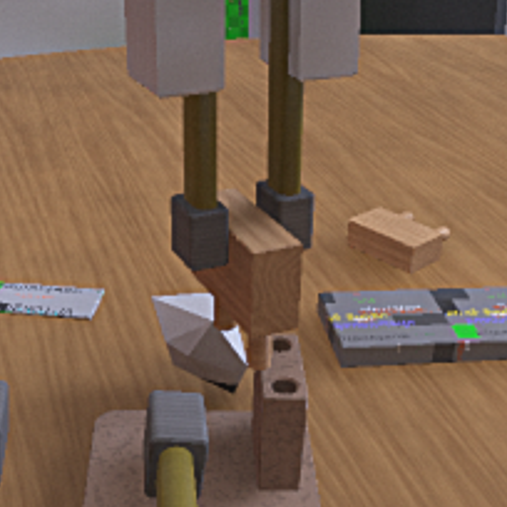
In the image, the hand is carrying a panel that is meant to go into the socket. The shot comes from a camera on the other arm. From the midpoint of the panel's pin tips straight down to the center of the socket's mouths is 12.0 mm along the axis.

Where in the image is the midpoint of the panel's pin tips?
(241,345)

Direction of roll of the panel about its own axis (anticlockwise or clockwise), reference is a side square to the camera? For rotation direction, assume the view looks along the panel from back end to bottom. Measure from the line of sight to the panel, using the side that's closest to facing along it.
anticlockwise

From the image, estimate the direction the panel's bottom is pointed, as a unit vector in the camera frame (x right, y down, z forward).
[0.04, 0.82, 0.57]

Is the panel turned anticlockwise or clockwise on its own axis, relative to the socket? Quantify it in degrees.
22 deg anticlockwise

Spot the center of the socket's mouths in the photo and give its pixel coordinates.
(281,364)

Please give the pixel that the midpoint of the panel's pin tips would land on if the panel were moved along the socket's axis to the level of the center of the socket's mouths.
(239,381)

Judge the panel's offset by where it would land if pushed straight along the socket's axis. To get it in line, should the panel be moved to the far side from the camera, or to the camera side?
To the far side from the camera, 10.1 mm.

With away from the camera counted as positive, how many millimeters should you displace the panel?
10.1 mm

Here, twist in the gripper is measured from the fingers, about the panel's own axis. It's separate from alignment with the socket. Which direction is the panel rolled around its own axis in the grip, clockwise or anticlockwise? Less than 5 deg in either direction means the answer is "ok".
ok

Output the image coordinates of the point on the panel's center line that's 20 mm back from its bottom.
(242,280)

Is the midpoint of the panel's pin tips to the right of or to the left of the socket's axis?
left

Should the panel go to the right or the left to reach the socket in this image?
The right
